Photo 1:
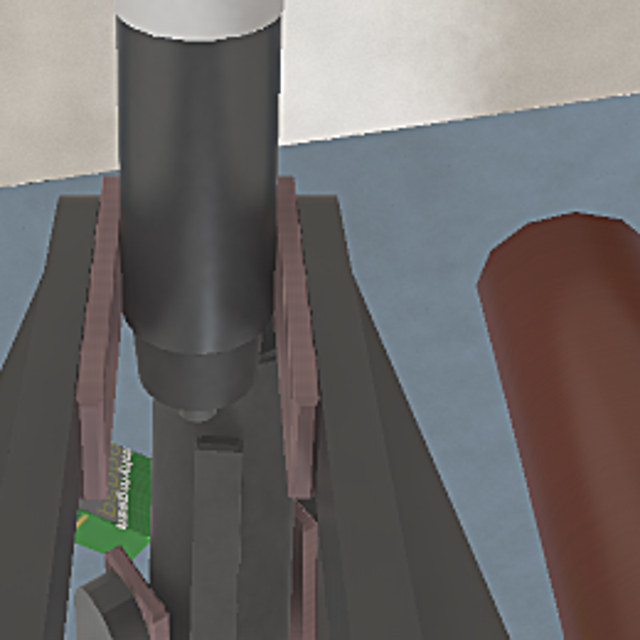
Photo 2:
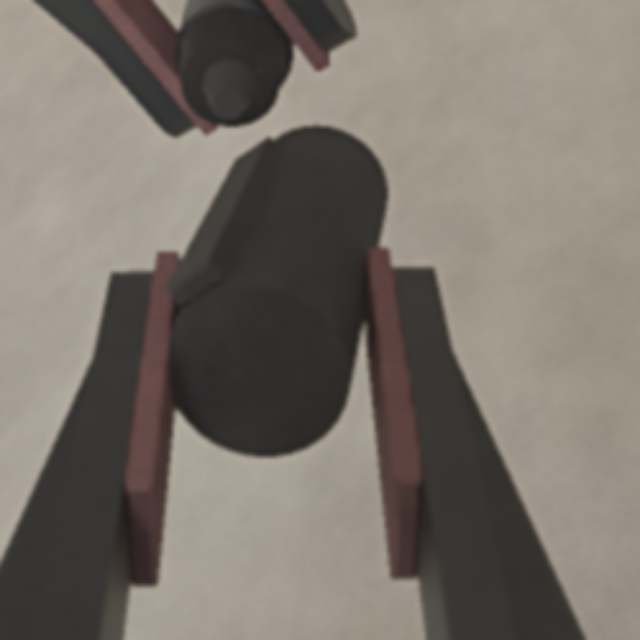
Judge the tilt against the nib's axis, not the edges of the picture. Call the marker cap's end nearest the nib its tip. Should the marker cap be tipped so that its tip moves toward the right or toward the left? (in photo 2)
Its tip should move toward the left.

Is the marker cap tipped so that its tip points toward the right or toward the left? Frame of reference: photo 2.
Its tip points toward the right.

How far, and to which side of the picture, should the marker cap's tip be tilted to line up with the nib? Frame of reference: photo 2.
8° to the left

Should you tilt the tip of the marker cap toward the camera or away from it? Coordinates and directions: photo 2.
toward

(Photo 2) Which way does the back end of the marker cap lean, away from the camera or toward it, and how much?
Toward the camera, 9 degrees.

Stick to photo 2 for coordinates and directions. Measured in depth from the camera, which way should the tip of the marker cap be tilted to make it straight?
Toward the camera

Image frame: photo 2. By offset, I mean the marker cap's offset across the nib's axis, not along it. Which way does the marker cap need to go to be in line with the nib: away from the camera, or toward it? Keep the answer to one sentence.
It needs to go toward the camera.

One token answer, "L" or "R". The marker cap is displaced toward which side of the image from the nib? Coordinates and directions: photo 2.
R

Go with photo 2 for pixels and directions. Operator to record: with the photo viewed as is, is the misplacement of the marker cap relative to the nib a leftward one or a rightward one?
Rightward
